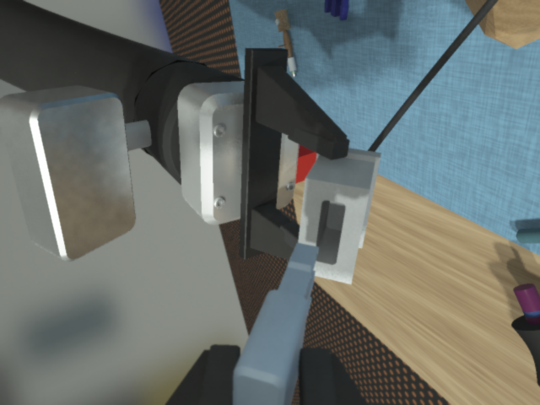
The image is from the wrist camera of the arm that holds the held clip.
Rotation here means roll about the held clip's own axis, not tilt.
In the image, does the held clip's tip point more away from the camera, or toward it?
Away

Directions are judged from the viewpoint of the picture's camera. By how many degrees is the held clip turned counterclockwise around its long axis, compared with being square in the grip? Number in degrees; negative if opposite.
-2

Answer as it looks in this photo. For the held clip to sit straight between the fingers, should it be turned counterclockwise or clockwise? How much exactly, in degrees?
Counterclockwise, 2°
